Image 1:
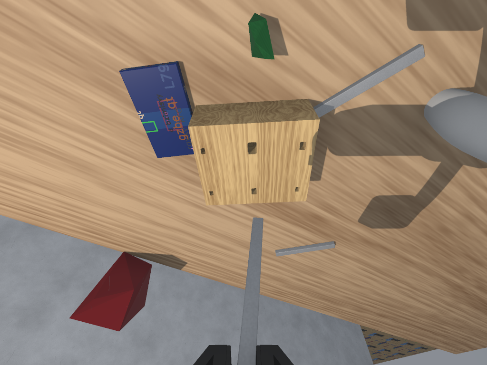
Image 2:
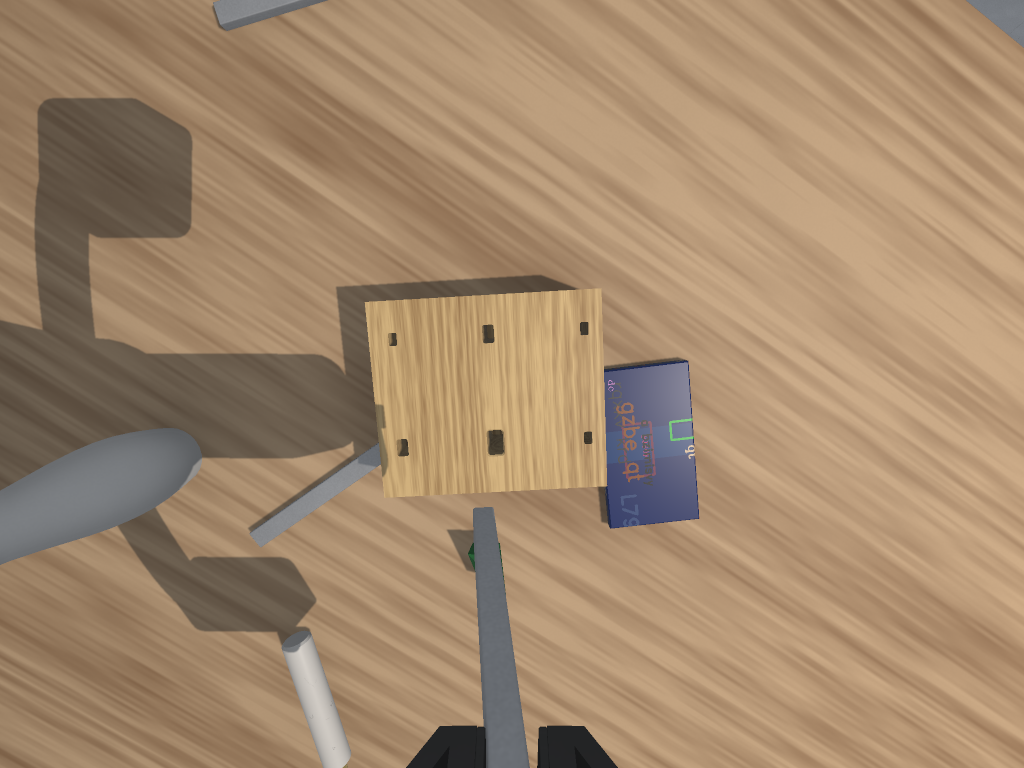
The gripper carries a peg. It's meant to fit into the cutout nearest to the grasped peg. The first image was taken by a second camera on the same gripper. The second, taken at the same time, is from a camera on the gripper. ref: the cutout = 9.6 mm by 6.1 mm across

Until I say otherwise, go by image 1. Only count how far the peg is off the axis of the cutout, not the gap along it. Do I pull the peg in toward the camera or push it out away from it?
Push it out away from the camera, 0.9 mm.
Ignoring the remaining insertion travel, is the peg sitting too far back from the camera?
No.
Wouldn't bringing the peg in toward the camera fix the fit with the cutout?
No
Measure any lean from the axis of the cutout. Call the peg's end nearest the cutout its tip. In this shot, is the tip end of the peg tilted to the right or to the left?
It's tilted to the right.
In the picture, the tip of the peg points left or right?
right
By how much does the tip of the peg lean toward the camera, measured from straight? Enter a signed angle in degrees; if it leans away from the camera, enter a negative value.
-6.9°
